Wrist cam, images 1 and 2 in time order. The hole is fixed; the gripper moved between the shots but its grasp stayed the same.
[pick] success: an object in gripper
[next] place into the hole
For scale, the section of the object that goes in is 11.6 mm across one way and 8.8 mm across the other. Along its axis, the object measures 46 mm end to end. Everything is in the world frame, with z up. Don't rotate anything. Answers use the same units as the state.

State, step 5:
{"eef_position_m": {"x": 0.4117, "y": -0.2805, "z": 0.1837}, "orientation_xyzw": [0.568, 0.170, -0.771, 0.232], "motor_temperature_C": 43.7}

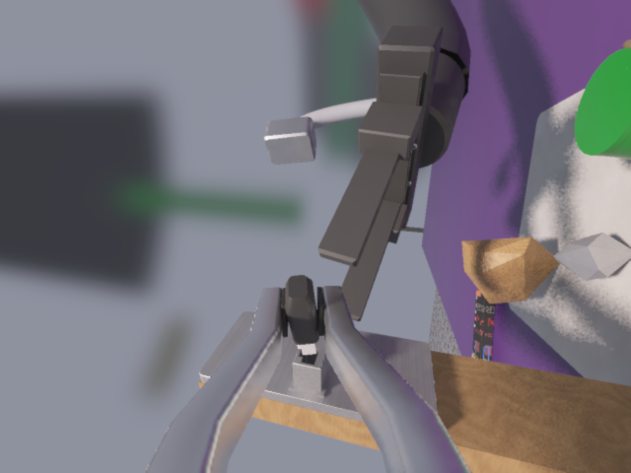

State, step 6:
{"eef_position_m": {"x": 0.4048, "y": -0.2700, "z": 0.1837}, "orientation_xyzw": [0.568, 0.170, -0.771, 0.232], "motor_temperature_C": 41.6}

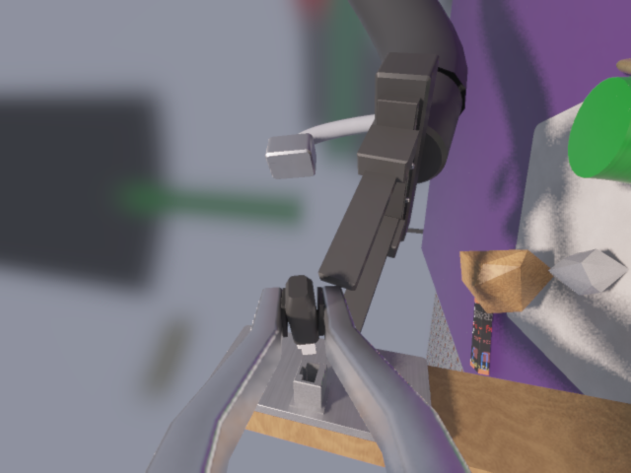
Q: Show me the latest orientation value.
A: [0.568, 0.170, -0.771, 0.232]

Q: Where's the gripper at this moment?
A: {"x": 0.4048, "y": -0.2700, "z": 0.1837}
